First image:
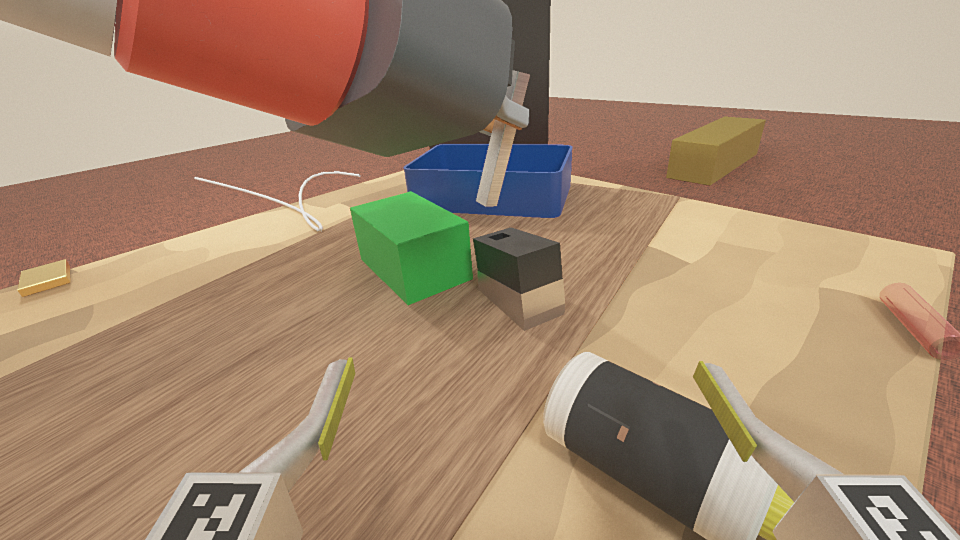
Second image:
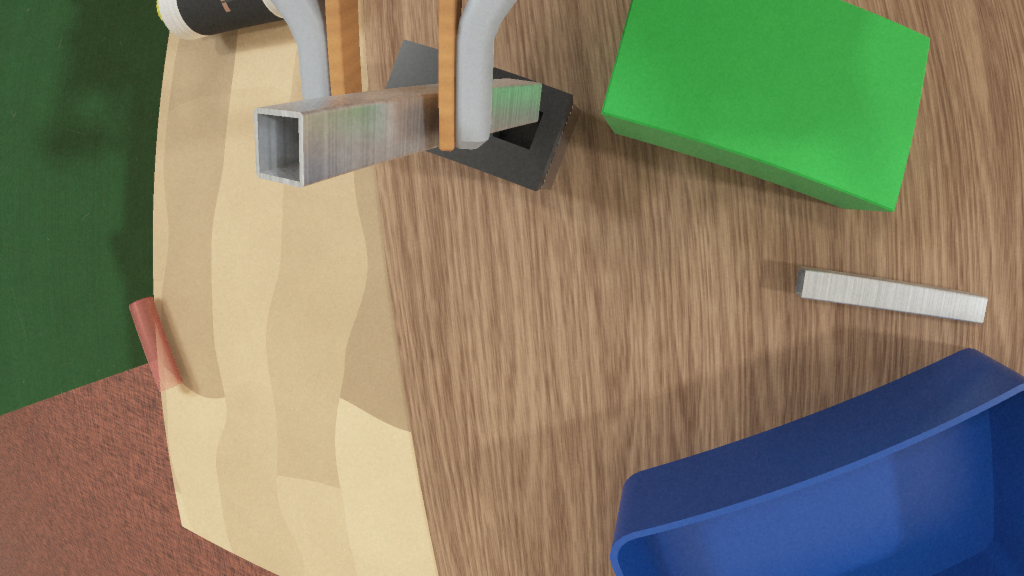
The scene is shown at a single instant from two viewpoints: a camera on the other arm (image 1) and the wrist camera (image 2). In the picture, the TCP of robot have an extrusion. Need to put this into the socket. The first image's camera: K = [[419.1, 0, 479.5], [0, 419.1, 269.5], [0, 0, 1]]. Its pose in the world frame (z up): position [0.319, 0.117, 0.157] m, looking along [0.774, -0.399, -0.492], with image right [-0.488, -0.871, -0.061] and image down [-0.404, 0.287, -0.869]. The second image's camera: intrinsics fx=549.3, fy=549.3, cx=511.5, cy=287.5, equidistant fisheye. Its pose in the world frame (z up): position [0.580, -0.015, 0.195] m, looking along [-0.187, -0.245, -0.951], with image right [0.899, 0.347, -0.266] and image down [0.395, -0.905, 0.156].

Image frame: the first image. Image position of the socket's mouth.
(499, 236)

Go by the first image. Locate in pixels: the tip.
(486, 203)

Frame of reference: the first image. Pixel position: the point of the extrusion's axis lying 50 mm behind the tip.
(506, 122)

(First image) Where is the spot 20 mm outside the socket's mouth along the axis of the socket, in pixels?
(495, 206)

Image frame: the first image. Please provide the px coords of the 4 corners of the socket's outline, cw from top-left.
(487, 237), (502, 232), (511, 235), (496, 240)

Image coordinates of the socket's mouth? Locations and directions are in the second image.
(517, 124)

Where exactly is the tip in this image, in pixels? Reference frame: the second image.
(521, 100)

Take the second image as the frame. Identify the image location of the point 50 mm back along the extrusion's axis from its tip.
(399, 120)

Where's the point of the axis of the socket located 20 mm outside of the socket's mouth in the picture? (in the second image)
(509, 118)

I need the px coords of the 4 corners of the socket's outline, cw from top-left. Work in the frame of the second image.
(505, 99), (543, 112), (529, 149), (492, 136)

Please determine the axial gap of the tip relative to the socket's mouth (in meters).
0.023 m

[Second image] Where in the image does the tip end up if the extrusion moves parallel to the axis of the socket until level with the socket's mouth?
(529, 109)

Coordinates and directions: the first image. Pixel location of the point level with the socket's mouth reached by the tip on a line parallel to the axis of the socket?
(491, 238)

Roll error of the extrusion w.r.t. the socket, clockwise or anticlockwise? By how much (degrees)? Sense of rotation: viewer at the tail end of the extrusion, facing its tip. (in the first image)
Anticlockwise, 11 degrees

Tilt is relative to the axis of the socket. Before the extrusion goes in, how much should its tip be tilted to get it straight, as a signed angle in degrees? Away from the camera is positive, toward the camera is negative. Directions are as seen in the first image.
-5°

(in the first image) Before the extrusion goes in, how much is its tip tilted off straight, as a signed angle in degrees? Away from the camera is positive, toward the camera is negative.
+5°

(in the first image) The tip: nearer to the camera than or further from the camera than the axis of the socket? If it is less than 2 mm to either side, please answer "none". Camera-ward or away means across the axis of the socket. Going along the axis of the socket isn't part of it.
none

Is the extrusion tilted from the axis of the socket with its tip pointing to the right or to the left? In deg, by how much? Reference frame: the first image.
Left, 21 degrees

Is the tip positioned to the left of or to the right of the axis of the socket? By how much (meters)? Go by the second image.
Right, 0.003 m

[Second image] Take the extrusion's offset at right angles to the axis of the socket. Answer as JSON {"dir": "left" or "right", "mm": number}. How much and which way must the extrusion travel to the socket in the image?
{"dir": "left", "mm": 3}

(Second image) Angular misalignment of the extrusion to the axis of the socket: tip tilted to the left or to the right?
Right

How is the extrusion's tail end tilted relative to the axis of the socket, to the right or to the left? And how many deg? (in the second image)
Left, 19 degrees
